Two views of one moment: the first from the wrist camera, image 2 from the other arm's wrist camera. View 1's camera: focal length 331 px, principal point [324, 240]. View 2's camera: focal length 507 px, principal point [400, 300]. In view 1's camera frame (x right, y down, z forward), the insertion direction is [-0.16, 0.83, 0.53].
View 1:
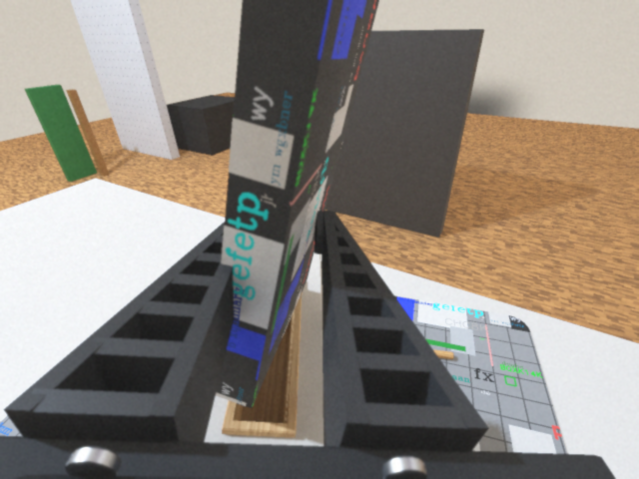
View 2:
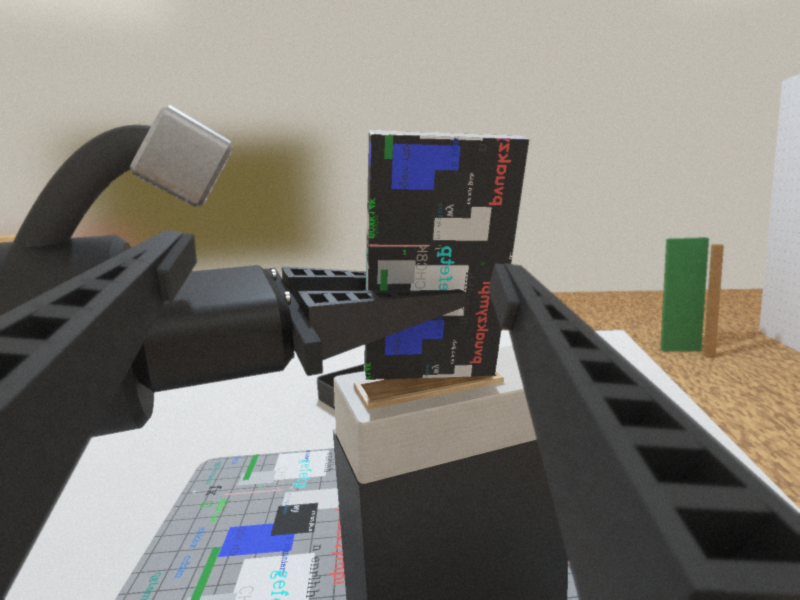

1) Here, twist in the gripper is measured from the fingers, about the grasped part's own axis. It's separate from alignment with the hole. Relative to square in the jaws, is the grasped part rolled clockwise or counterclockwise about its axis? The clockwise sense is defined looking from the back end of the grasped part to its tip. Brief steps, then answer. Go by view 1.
Across its tip, its midline runs from [253, 319] to [285, 330]
Square in the fingers, that would run from [252, 322] to [286, 327]
So it's rolled about 14° clockwise
Answer: Clockwise

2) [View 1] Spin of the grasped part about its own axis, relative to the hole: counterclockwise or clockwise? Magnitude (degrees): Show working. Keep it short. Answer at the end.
Across its tip, its midline runs from [253, 319] to [285, 330]
Matched to the hole, that would run from [252, 322] to [286, 327]
So it's rolled about 14° clockwise
Answer: 14 deg clockwise

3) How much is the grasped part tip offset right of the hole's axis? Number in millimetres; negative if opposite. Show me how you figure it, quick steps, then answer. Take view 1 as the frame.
Tip at [269, 324], hole at [272, 333]
Gap along the axis ≈ 4.3 mm
Pushed straight in, it lands at [268, 332]
Its miss has a component of 3.7 px left
Scale that way ≈ 2.65 px/mm
Offset = 3.7 / 2.65 = 1.4 mm
Answer: -1.4

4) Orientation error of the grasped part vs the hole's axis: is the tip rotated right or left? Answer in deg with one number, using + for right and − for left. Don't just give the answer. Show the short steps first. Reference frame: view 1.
Tip at [269, 324]
50 mm back along its center line: [292, 208]
If it were straight, that would be at [280, 206]
The difference has a component of 11.9 px right
At about 3.42 px/mm, that's 11.9 / 3.42 = 3.5 mm
Its back end leans asin(3.5 / 50) = 4° that way, so its tip points left
Answer: -4

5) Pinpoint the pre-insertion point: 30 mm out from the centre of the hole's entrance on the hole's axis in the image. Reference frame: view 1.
[278, 271]

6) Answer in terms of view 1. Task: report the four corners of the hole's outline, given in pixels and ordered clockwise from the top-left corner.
[262, 275], [297, 278], [287, 423], [232, 420]

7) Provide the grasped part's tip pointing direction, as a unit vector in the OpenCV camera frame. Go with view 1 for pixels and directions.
[-0.22, 0.82, 0.52]

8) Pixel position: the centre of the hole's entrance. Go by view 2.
[429, 379]

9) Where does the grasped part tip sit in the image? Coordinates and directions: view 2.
[429, 370]

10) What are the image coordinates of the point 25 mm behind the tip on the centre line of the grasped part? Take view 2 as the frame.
[432, 326]

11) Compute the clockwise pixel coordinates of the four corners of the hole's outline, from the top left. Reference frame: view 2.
[360, 384], [480, 361], [497, 375], [370, 400]

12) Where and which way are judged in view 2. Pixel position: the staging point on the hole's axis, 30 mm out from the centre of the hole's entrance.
[432, 324]

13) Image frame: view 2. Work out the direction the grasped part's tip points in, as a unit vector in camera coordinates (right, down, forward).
[-0.05, 0.91, 0.41]

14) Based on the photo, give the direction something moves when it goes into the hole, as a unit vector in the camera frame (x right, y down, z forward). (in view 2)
[-0.01, 0.94, 0.35]

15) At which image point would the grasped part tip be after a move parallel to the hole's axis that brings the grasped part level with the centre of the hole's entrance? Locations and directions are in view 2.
[428, 378]

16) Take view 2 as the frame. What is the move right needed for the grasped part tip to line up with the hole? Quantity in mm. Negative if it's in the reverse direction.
+0.5

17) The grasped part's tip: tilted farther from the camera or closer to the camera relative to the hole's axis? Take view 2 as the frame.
Farther

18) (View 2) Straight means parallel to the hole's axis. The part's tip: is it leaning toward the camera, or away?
away
